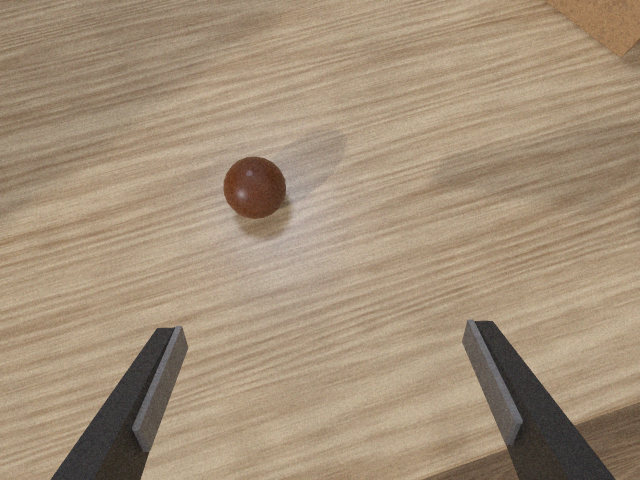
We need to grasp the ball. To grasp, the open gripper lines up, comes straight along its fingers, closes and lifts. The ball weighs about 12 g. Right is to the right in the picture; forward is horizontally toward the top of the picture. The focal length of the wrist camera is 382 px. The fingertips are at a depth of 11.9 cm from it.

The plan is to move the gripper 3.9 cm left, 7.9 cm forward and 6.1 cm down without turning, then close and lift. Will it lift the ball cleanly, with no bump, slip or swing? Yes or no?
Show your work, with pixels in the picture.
Open fingertips: (169, 190) and (333, 186)
Their height above the table: 2.0 cm
Way in: clear.
The fingers overlap it by 1.3 cm from their tips.
Width at the pads: 3.1 cm
Once gripped, the pads press on it about 15° from head-on.
Weight: about 12 g
Center of mass: (255, 188)
The pads can hold that.
Answer: Yes

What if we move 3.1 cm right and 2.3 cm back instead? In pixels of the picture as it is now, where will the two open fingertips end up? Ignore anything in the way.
(282, 416) and (580, 410)

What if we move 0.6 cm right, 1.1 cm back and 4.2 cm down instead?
(233, 370) and (446, 366)

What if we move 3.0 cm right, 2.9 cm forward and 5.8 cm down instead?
(296, 281) and (478, 277)

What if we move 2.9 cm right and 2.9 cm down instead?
(286, 341) and (513, 336)
